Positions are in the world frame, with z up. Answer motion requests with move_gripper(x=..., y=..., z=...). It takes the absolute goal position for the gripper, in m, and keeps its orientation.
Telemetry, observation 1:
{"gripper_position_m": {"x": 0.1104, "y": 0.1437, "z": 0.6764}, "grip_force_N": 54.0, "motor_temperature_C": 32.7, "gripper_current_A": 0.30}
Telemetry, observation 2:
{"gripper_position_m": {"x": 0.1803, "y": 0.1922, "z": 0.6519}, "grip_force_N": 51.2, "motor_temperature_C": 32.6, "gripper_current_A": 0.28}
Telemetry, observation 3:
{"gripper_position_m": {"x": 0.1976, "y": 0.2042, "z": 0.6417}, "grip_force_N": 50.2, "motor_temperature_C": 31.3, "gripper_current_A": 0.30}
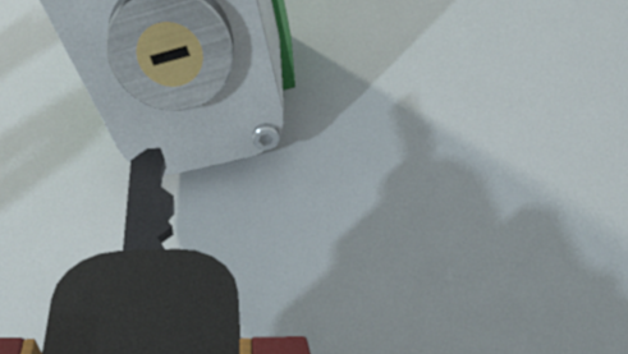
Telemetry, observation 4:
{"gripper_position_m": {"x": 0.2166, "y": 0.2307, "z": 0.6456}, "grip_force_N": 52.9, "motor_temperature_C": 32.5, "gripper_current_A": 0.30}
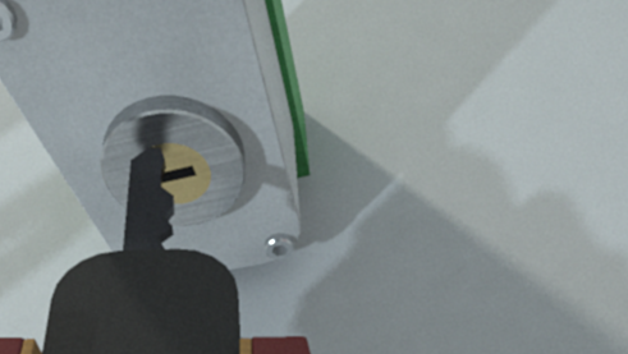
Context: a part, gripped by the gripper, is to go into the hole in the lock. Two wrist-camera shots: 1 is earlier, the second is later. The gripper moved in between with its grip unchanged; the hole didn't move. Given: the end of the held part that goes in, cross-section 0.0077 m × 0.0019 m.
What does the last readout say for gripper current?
0.30 A

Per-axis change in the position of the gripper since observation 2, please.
{"x": 0.0363, "y": 0.0385, "z": -0.0063}

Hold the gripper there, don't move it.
move_gripper(x=0.2166, y=0.2307, z=0.6456)
